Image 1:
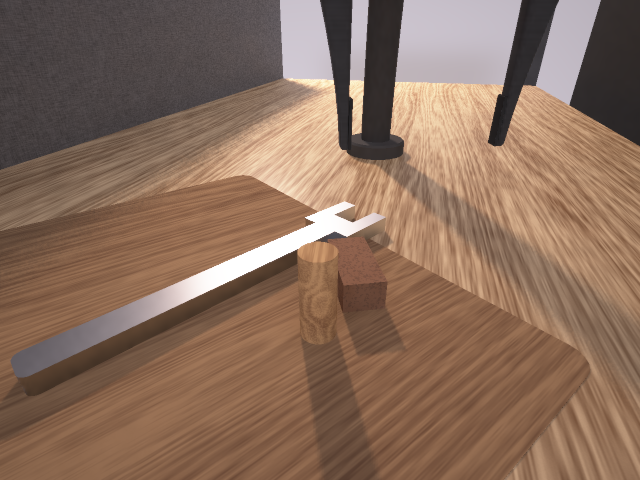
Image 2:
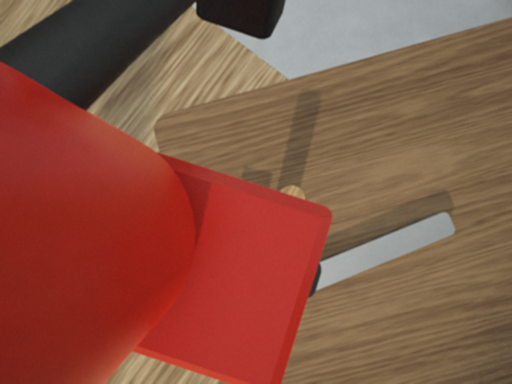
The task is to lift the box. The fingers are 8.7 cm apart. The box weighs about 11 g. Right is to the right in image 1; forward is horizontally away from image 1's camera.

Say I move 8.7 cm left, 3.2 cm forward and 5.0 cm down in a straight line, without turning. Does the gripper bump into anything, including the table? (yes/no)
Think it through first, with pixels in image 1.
Path of the gripper's tip: [421, 146] to [285, 201]
Height above the table: 10.9 cm to 5.9 cm
Nothing is in the way.
Answer: no
